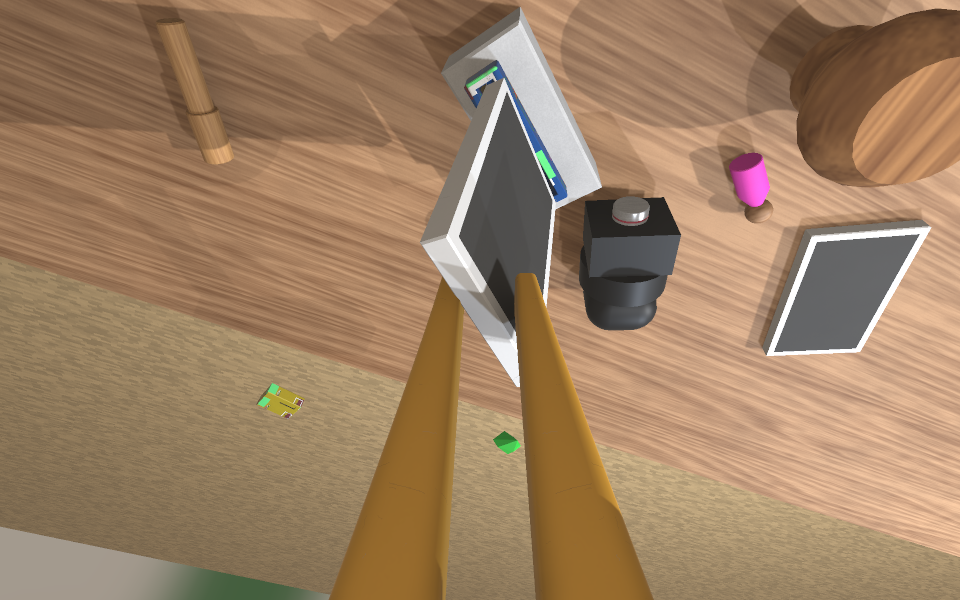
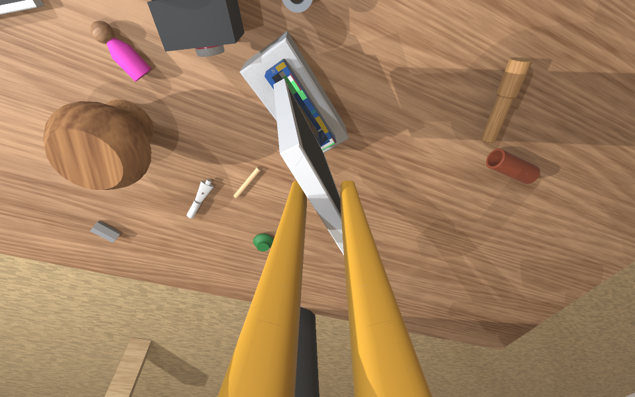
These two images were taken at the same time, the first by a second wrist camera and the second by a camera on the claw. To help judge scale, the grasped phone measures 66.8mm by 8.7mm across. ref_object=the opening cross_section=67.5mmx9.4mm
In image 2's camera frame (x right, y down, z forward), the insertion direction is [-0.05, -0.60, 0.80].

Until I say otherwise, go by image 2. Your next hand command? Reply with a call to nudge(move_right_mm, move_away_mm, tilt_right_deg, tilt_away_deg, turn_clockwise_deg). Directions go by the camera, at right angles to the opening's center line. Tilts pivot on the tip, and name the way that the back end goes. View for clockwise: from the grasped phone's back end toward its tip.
nudge(2.1, -3.6, -5, 3, -7)
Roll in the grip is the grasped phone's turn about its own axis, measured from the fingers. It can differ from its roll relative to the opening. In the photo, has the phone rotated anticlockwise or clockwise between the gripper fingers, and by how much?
It has rotated 25.0° anticlockwise between the fingers.
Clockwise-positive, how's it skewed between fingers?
-25.0°
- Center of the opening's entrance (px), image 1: [519, 146]
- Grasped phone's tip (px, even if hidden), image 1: [524, 148]
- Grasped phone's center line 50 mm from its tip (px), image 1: [511, 205]
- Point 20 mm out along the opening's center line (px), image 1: [519, 163]
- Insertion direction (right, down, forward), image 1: [0.08, -0.66, 0.75]
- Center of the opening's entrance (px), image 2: [303, 111]
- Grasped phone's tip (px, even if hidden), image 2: [300, 121]
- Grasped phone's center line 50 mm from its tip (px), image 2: [308, 148]
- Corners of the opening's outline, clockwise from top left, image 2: [272, 77], [282, 70], [330, 141], [320, 146]
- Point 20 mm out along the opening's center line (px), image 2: [303, 121]
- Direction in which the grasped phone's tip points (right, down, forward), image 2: [-0.14, -0.55, 0.82]
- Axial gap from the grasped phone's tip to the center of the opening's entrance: 11.1 mm
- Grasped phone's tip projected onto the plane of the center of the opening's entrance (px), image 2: [300, 116]
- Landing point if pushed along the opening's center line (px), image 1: [524, 139]
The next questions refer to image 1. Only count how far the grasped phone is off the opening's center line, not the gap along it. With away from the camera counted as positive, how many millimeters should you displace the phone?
3.5 mm
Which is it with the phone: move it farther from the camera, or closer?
Move it farther from the camera, 3.5 mm.
